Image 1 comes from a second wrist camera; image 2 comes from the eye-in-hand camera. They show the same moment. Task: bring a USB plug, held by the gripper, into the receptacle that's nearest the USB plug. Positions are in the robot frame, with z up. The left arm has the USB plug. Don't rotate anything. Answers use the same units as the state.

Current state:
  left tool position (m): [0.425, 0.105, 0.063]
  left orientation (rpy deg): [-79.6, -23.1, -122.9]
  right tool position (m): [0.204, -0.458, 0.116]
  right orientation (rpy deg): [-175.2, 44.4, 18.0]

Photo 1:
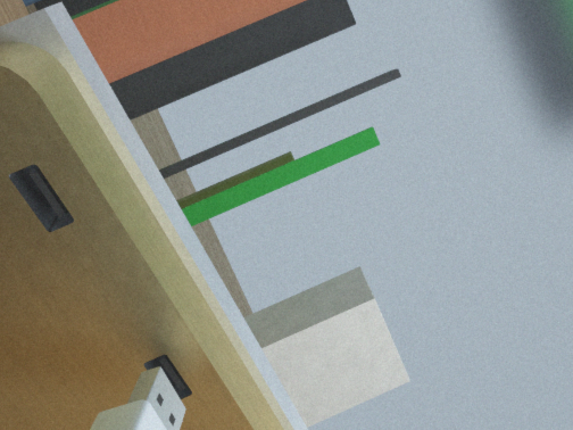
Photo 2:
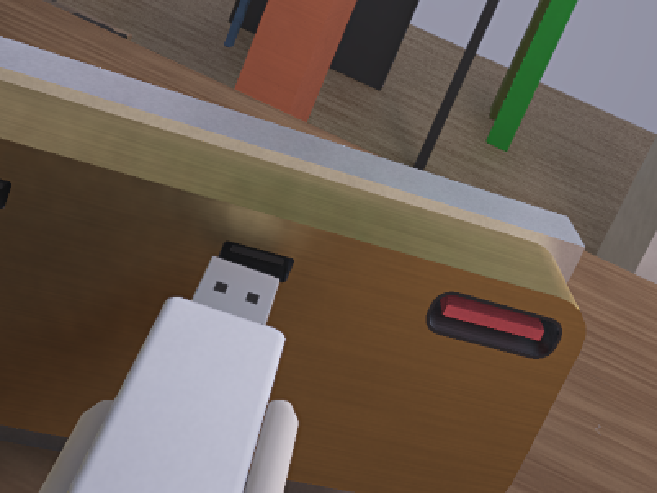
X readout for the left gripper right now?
0.425

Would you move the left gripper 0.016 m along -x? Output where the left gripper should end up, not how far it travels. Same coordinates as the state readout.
[0.409, 0.105, 0.063]
